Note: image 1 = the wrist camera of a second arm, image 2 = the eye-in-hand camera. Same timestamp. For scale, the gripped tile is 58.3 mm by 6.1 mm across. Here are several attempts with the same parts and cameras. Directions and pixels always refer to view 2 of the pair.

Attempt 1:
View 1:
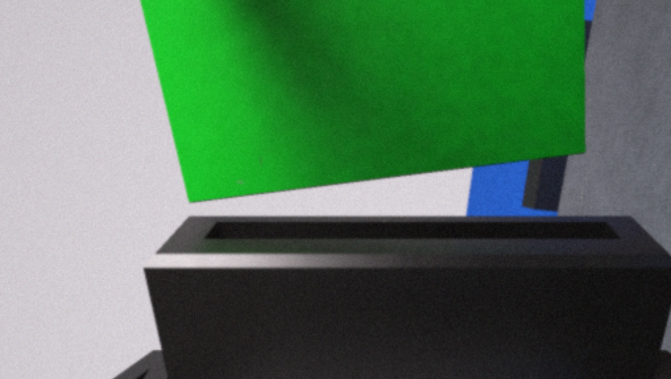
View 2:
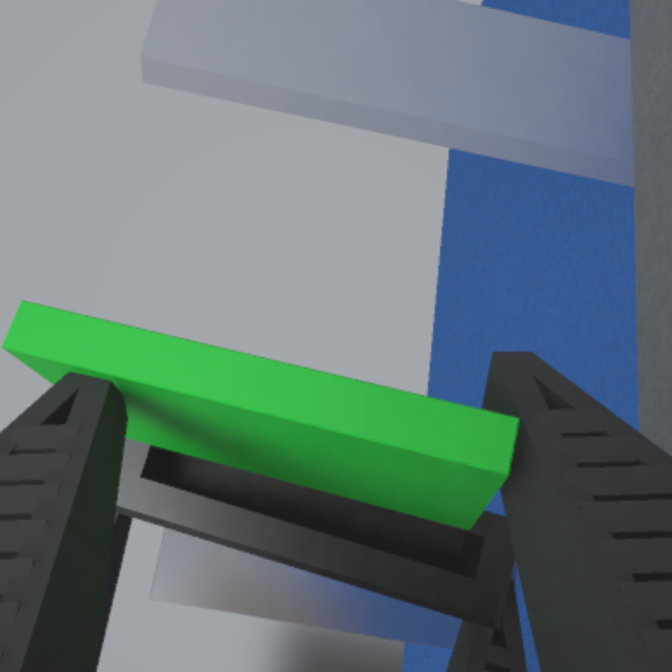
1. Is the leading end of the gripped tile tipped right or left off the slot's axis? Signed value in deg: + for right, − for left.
+4
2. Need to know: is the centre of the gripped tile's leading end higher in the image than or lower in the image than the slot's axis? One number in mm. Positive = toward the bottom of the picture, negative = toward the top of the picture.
-7.0
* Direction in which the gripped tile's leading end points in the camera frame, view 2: [0.11, 0.35, 0.93]
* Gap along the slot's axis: 6.3 mm

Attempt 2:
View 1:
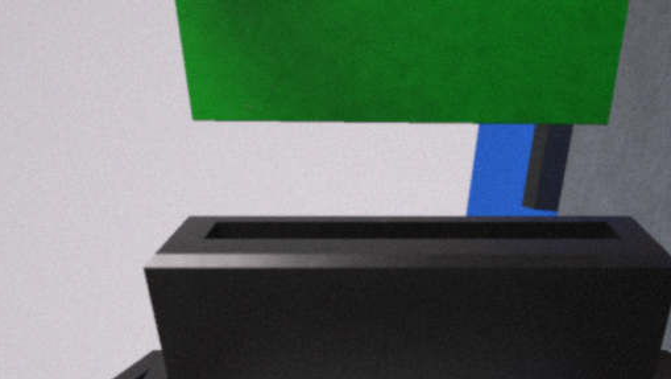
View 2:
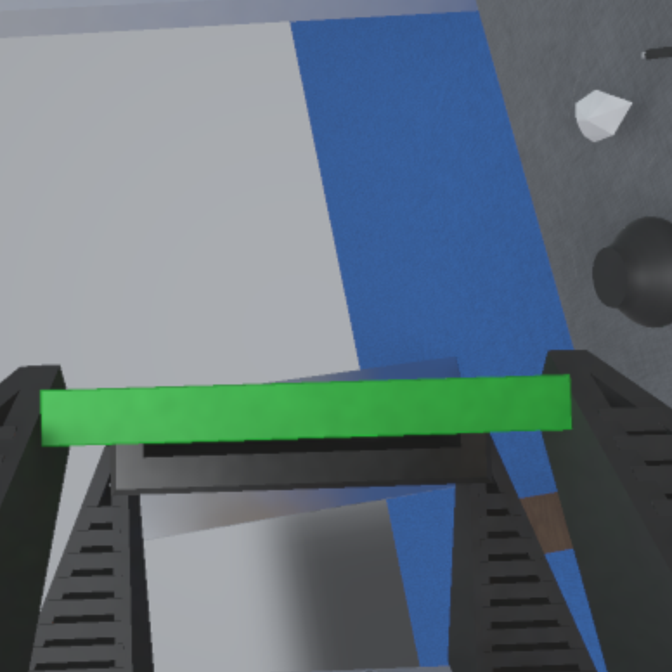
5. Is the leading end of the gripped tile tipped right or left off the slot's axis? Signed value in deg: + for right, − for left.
-1
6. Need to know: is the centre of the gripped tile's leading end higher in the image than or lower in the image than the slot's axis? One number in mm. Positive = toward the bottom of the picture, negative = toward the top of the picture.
-6.6
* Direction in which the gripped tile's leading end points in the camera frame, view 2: [-0.04, 0.07, 1.00]
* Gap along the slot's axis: 14.4 mm

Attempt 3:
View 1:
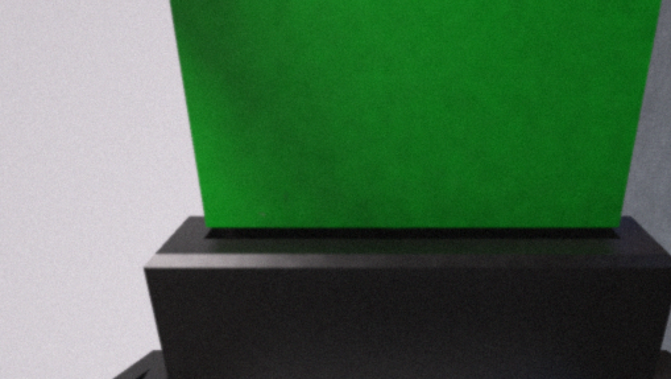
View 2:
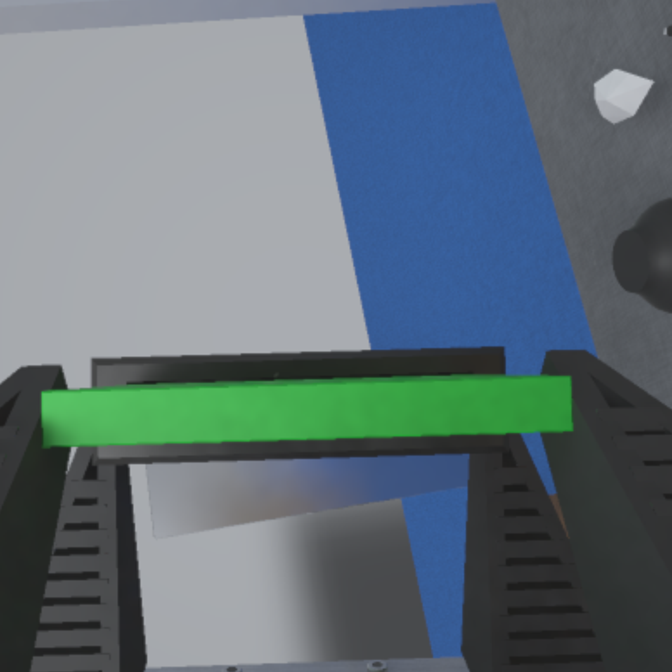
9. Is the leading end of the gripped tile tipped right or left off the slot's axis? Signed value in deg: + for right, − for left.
0
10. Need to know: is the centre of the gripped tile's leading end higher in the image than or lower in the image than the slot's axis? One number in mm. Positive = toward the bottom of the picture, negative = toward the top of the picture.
0.0
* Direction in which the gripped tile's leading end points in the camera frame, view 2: [-0.01, 0.05, 1.00]
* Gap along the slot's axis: 1.4 mm
